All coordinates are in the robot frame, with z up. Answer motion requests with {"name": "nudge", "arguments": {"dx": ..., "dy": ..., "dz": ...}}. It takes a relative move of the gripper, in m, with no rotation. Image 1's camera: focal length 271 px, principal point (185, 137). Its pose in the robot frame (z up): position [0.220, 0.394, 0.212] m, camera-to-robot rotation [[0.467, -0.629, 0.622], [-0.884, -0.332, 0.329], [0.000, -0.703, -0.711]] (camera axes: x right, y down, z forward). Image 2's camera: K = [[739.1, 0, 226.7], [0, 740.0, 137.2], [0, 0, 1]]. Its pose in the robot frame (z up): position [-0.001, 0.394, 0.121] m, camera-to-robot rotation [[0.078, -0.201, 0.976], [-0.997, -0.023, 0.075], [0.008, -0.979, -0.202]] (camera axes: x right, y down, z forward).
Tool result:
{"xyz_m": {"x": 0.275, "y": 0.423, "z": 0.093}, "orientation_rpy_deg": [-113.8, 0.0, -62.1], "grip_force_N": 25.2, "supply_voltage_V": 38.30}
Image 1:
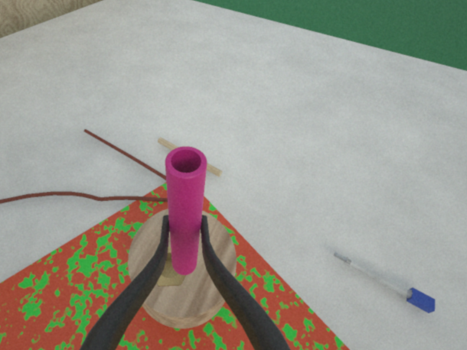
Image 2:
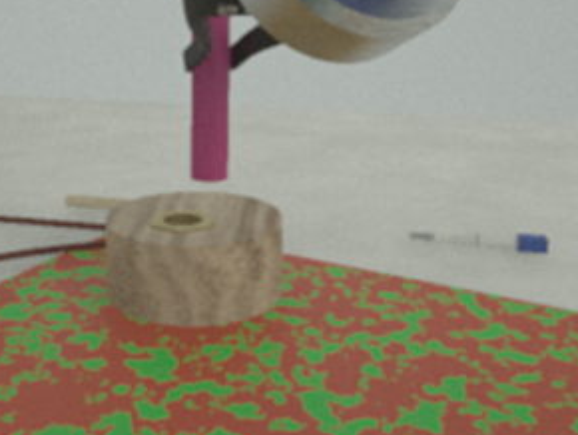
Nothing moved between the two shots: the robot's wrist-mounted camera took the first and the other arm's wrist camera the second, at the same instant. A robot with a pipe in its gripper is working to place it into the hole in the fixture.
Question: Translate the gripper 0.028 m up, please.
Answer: {"name": "nudge", "arguments": {"dx": 0.000, "dy": 0.000, "dz": 0.028}}
